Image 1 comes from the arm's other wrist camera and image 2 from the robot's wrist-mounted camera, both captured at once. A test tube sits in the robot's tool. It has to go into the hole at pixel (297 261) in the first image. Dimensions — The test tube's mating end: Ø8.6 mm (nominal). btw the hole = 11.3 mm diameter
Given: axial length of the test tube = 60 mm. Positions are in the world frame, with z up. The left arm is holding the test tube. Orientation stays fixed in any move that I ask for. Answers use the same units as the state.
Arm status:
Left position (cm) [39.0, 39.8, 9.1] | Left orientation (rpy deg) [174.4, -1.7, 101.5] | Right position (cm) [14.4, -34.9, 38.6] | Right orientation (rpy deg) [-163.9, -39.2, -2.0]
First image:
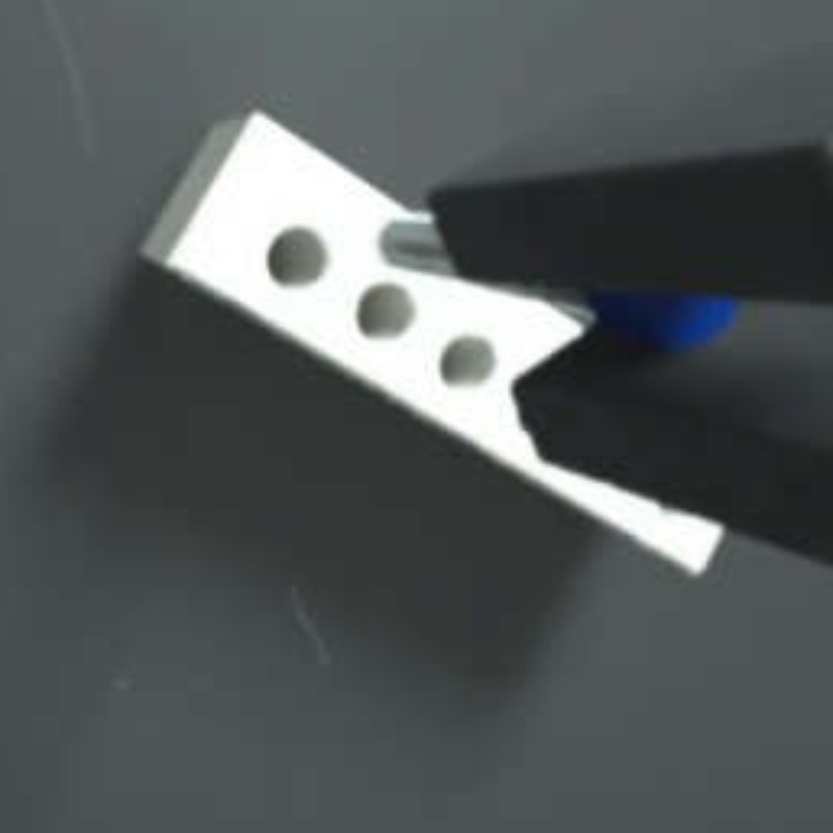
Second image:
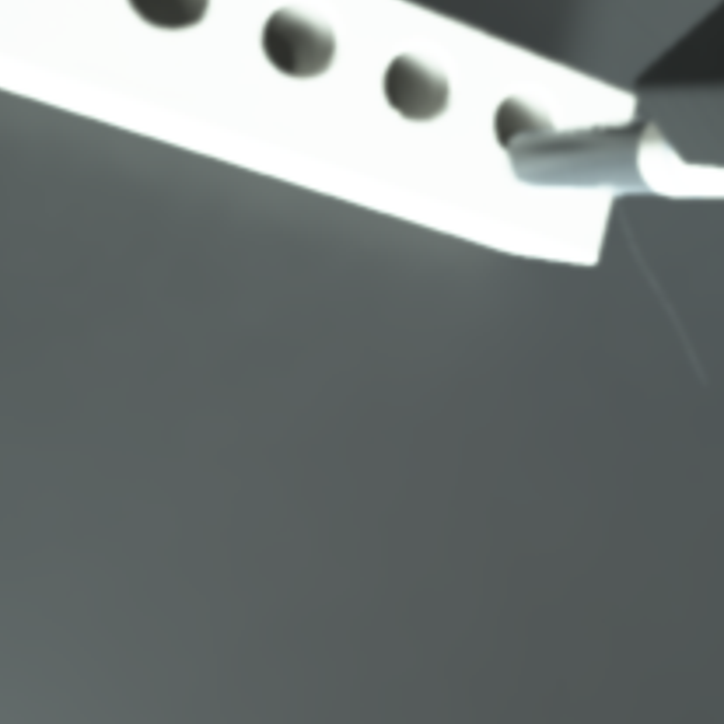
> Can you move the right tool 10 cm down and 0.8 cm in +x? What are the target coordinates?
[15.2, -34.9, 28.6]

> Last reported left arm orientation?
[174.4, -1.7, 101.5]
